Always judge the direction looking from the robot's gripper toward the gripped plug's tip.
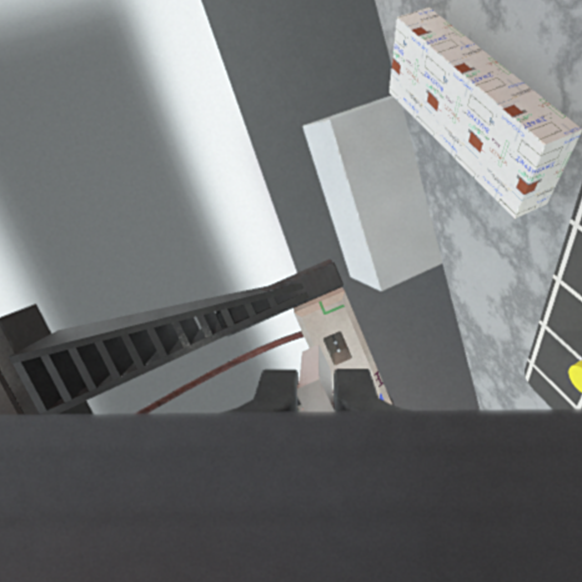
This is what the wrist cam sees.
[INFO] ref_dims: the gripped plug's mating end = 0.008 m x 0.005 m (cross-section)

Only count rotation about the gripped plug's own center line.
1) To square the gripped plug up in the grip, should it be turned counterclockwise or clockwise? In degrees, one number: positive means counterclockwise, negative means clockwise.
-24
